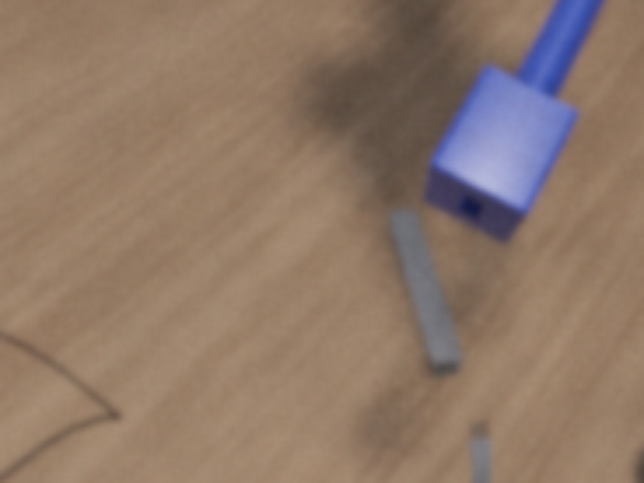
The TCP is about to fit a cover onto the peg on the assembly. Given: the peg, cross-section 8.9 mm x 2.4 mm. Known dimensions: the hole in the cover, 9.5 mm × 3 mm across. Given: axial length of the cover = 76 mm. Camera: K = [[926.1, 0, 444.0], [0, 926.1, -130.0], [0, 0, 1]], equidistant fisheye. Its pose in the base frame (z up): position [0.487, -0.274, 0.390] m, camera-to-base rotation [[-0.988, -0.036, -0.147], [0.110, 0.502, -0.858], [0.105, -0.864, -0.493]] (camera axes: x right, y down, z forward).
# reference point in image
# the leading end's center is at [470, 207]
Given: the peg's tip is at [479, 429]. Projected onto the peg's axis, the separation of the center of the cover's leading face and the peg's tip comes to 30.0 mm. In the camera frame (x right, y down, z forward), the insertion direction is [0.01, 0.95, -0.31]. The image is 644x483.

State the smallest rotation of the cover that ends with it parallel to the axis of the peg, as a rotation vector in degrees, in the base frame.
[-12, 21, 23]

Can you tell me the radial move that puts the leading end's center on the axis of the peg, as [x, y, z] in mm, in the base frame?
[-0.1, 2.6, 2.9]

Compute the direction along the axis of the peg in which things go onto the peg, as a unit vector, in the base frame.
[0.00, 0.74, -0.67]

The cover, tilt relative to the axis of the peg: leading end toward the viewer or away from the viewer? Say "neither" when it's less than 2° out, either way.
toward

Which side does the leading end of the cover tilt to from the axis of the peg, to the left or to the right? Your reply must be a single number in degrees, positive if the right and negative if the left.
-28.3

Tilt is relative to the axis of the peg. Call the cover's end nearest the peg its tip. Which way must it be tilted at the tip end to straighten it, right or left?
right

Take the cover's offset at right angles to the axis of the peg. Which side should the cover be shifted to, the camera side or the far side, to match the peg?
The camera side, 3.8 mm.

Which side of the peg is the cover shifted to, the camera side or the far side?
The far side, 3.8 mm.
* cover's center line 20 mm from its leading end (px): [536, 87]
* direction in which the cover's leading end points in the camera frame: [-0.47, 0.71, -0.52]
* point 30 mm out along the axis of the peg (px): [477, 209]
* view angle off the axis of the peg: 73.3°
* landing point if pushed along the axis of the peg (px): [473, 422]
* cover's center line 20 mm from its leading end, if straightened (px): [468, 60]
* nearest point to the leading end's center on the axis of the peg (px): [477, 208]
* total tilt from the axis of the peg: 33.9°
